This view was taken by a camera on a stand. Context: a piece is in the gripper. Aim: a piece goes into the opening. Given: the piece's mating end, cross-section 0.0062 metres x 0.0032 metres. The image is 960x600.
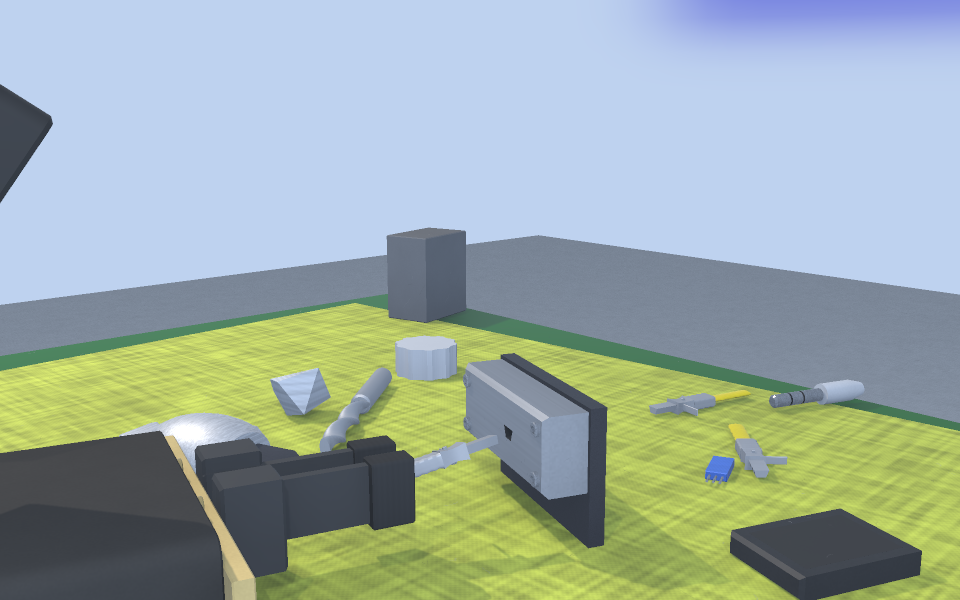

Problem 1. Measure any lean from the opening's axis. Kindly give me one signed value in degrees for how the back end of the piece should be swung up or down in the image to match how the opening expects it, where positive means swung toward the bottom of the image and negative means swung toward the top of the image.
-11°
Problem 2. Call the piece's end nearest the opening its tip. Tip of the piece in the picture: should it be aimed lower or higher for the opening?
lower
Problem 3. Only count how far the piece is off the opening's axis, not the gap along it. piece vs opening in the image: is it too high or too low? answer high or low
low
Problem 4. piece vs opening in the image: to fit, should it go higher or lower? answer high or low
high
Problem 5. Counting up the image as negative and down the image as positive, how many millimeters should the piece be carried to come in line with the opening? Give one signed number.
-1 mm
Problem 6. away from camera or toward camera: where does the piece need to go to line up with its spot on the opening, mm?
away from camera, 9 mm
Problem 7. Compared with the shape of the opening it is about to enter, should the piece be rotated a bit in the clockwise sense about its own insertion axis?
Yes
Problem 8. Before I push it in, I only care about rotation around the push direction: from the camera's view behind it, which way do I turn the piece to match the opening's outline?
Clockwise
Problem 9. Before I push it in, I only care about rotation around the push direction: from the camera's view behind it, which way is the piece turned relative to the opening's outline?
Counterclockwise
